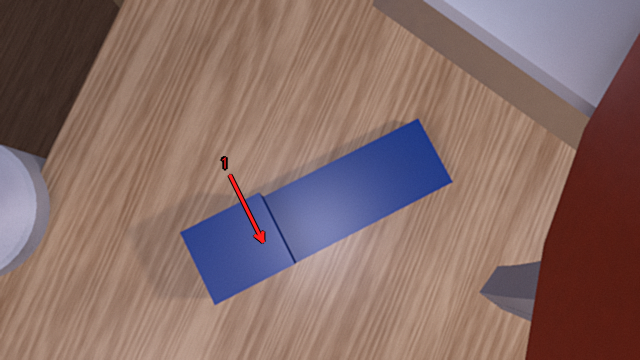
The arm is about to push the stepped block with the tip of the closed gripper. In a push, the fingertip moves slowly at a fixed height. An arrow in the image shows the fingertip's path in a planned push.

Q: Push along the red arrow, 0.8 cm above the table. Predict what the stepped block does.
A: It slides, and turns counterclockwise by about 20° (seen from above).
